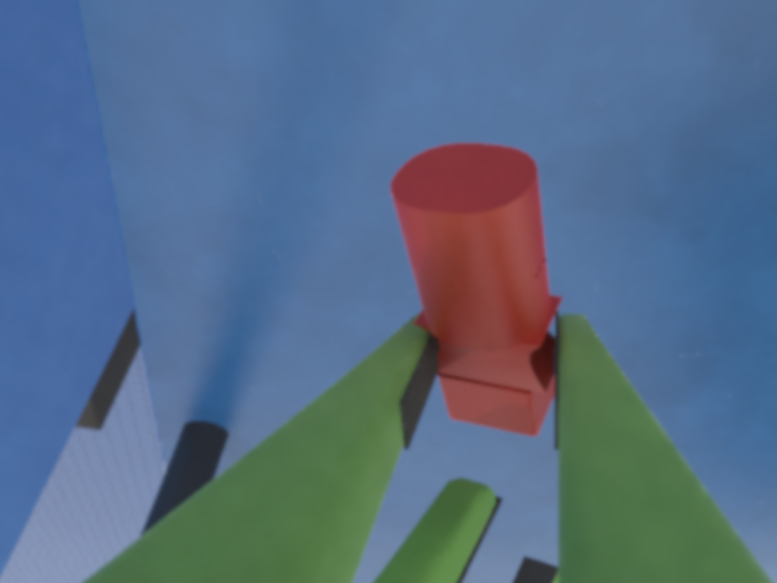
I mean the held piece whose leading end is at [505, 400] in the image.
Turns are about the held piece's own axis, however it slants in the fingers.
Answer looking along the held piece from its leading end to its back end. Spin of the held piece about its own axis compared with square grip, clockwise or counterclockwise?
Counterclockwise

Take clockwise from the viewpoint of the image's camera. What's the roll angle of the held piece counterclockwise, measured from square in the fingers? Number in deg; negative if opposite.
-17

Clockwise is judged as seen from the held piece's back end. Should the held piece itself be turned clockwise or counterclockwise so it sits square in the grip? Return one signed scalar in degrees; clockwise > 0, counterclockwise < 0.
-17
